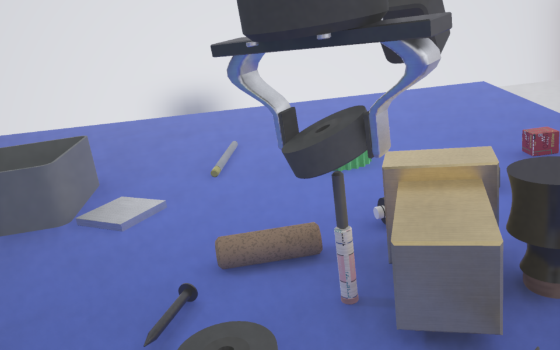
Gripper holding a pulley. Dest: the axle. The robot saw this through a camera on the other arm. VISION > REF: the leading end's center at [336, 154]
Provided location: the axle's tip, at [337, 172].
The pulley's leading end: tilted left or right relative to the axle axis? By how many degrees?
Right, 21°

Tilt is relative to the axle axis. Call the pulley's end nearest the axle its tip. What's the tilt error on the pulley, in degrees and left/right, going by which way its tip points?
21° right

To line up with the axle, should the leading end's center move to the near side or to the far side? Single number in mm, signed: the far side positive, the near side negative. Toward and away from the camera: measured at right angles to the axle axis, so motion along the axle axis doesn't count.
-1.3
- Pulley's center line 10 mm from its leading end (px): [326, 135]
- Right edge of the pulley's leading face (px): [378, 134]
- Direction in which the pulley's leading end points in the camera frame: [0.48, 0.84, 0.24]
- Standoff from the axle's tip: 7.5 mm
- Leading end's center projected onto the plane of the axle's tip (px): [338, 171]
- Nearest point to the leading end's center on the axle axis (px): [335, 155]
